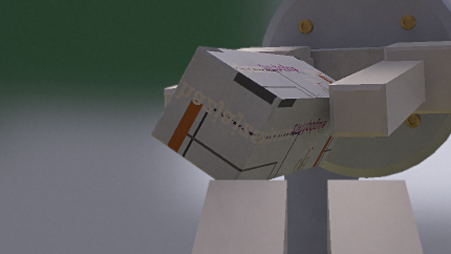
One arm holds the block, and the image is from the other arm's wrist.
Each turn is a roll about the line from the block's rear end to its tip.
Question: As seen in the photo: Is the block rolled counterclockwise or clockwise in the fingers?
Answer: Clockwise
